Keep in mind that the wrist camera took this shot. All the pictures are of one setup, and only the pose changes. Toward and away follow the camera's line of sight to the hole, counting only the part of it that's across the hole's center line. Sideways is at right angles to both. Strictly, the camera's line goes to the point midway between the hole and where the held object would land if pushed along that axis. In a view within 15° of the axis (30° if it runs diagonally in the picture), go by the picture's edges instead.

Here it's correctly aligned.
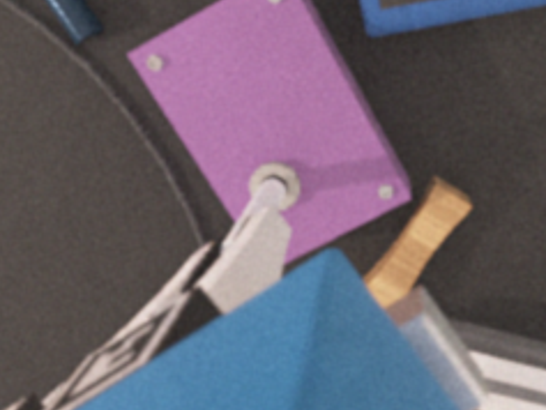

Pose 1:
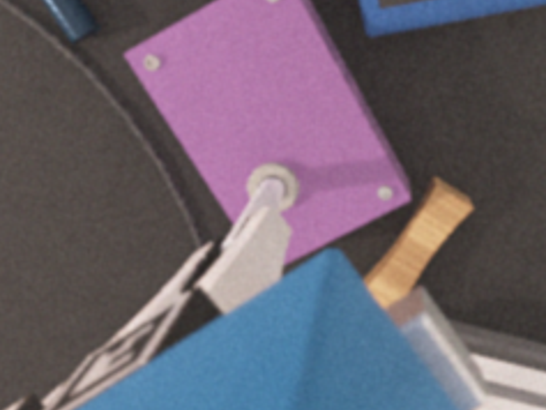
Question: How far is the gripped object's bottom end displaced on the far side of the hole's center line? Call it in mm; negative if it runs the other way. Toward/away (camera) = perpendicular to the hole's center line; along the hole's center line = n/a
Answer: 0
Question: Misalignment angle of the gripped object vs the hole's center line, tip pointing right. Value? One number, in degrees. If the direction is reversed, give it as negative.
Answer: 0
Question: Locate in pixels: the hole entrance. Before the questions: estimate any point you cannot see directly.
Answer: (272, 189)

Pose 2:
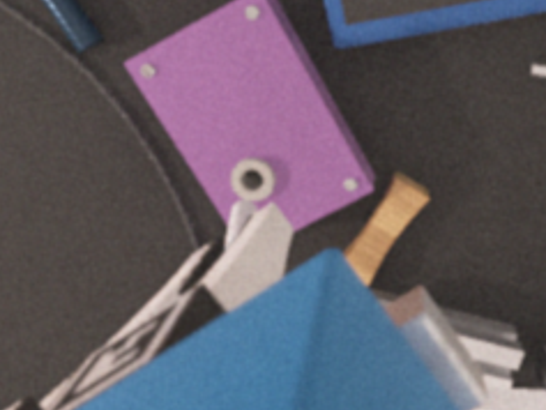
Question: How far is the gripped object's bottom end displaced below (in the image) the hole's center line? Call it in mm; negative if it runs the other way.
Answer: 1
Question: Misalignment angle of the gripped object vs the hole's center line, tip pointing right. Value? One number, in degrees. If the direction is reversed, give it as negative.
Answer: -11
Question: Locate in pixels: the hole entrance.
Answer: (252, 180)
